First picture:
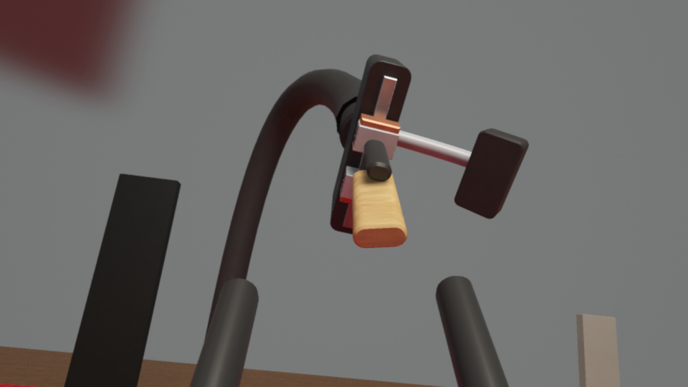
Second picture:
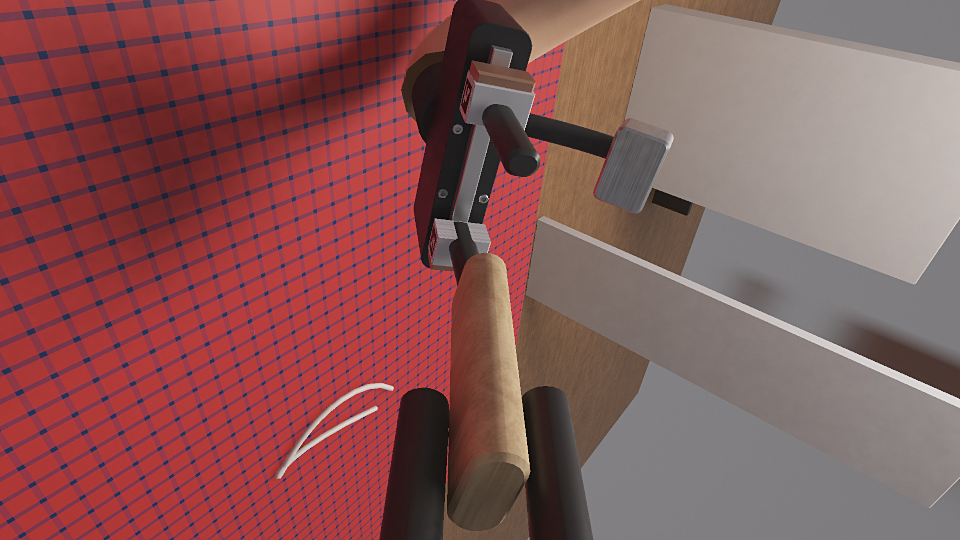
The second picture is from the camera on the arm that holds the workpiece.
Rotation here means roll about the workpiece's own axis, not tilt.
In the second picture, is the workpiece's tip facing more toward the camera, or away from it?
away
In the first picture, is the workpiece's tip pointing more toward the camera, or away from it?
toward
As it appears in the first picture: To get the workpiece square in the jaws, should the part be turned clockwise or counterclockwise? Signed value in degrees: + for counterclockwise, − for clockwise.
-18
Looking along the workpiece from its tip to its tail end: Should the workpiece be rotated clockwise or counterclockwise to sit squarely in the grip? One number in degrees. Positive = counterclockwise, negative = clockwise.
-18
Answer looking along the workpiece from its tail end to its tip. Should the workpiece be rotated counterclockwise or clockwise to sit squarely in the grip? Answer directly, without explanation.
counterclockwise
